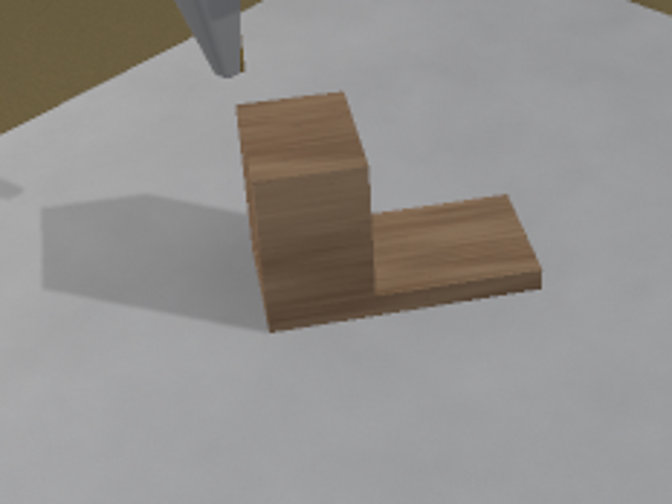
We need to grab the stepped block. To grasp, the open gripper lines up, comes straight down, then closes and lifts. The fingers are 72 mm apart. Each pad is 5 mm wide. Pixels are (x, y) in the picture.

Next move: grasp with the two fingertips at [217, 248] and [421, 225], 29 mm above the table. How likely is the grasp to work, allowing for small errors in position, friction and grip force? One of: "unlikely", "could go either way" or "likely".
likely
